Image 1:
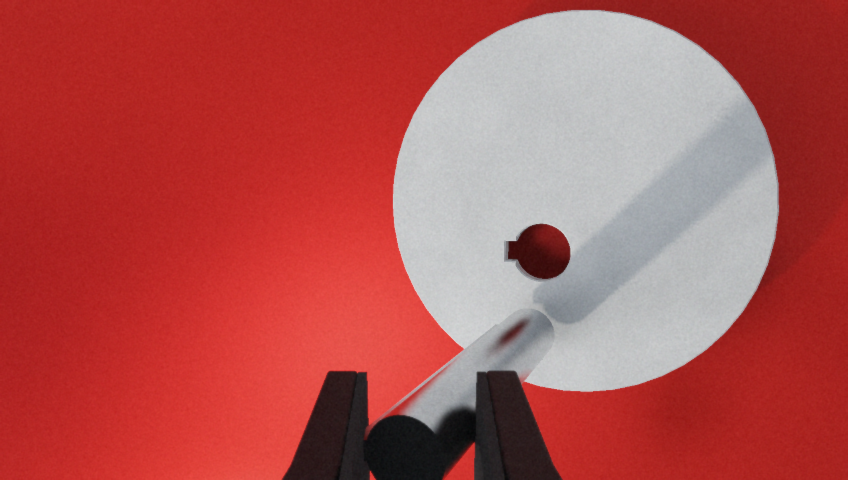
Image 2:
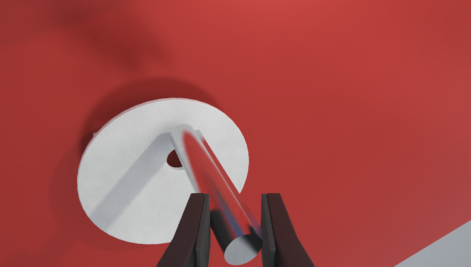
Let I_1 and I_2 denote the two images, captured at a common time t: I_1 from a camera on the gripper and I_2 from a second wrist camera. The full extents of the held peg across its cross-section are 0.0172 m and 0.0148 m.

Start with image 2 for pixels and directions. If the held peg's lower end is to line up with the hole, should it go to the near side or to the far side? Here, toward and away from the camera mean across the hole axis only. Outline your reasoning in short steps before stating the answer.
Image 2: tip at (182, 135), hole at (180, 159)
Image 1: tip at (528, 333), hole at (541, 252)
Let g be the gap along the axis, d the offset away from image 2's camera, and s the offset to the right in image 2
s ≈ 7.5 mm
In image 2 it looks -12.1 mm out along the axis: 0.56 g + 0.83 d - 0.03 s = -12.1
In image 1 it looks 17.6 mm across the axis (down is positive): -0.95 d - 0.31 s = 17.6
Solving: g = 9.9 mm, d = -21.0 mm
Final answer: Far side
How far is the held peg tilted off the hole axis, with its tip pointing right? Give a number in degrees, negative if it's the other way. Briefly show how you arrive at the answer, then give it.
Tip at (182, 135)
50 mm back along its center line: (209, 185)
If it were straight, that would be at (208, 185)
The difference has a component of 1.4 px right
At about 2.2 px/mm, that's 1.4 / 2.2 = 0.6 mm
Its back end leans asin(0.6 / 50) = 1° that way, so its tip points left
Final answer: -1
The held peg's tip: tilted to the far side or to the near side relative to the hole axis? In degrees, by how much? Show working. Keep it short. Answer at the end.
Tip at (182, 135)
50 mm back along its center line: (209, 185)
If it were straight, that would be at (208, 185)
The difference has a component of 0.4 px to the far side
At about 1.68 px/mm, that's 0.4 / 1.68 = 0.2 mm
Its back end leans asin(0.2 / 50) = 0° that way
Final answer: 0°
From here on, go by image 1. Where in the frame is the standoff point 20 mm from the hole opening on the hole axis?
(526, 262)
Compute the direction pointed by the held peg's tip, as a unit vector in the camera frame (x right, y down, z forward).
[0.37, -0.12, 0.92]
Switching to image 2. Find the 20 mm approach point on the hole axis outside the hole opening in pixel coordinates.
(187, 177)
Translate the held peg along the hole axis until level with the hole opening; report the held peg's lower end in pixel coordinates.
(179, 128)
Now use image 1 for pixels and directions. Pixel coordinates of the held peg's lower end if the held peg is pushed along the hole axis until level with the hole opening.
(535, 326)
